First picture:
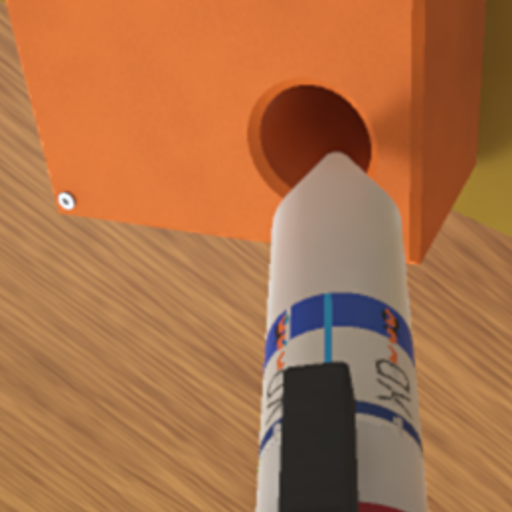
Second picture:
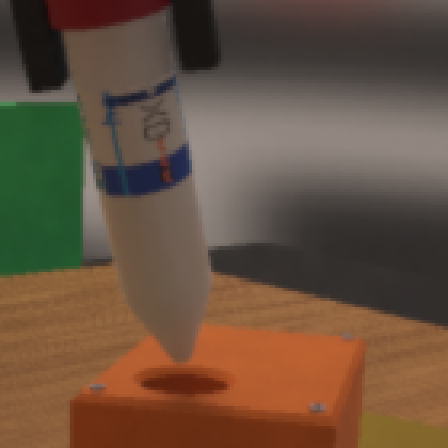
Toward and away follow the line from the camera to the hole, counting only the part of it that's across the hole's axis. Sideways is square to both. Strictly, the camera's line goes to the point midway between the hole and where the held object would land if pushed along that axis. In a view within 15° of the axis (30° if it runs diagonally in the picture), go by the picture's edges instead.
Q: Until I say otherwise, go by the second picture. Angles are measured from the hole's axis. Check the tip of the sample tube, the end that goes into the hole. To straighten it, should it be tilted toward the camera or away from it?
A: Toward the camera
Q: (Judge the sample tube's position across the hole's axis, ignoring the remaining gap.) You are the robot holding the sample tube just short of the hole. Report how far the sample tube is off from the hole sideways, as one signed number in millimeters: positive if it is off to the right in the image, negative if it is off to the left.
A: -1.0 mm
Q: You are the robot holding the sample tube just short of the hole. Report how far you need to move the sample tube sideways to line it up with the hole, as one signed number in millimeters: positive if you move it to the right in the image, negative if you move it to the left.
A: +1.0 mm
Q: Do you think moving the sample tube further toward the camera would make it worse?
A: Yes
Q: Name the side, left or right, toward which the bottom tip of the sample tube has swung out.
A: right
